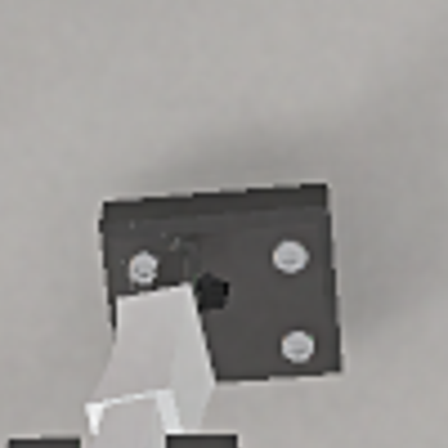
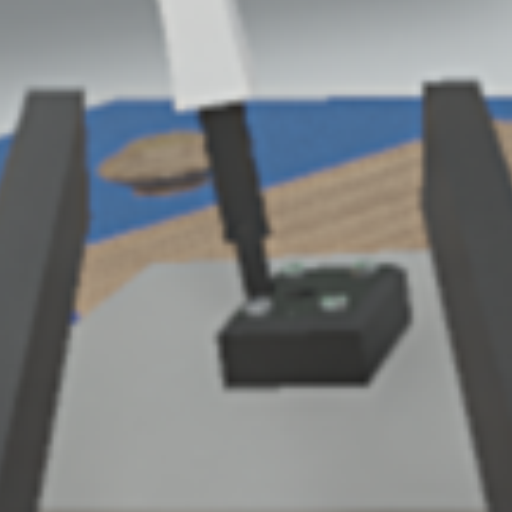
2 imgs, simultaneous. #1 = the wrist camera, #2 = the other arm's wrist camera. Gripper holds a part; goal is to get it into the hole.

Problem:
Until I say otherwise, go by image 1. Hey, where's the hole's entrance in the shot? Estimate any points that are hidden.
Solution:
(208, 293)
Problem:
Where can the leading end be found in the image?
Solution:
(183, 256)
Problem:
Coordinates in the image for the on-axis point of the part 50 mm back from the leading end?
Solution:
(154, 401)
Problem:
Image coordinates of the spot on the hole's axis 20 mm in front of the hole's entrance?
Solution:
(205, 356)
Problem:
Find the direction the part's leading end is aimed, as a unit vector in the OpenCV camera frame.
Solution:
[0.06, -0.30, 0.95]
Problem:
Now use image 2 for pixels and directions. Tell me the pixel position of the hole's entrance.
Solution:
(299, 294)
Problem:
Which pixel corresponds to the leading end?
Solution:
(260, 295)
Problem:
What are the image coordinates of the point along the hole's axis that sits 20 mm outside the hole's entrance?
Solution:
(282, 170)
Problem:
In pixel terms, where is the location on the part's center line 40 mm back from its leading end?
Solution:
(207, 47)
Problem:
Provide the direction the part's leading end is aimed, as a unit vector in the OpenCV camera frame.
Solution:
[0.20, 0.98, 0.08]
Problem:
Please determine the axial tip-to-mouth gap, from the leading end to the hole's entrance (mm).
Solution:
0.9 mm
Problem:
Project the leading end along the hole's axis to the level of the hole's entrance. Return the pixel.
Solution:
(261, 300)
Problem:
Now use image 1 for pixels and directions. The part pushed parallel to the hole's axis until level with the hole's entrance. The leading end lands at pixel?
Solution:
(183, 253)
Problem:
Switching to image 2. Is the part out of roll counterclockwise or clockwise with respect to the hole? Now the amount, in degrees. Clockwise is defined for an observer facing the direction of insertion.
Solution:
Hard to tell from this view: somewhere between 11° clockwise and 19° counterclockwise. I'd look again from closer, or from another side.
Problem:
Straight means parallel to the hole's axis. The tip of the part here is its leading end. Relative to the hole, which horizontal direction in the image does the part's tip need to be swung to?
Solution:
Left
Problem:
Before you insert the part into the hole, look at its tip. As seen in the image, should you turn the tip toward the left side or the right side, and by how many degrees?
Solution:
The left side, 4 degrees
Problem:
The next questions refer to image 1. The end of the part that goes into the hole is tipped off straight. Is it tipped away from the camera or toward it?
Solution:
away
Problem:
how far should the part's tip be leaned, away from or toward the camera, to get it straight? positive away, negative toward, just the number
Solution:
-4°
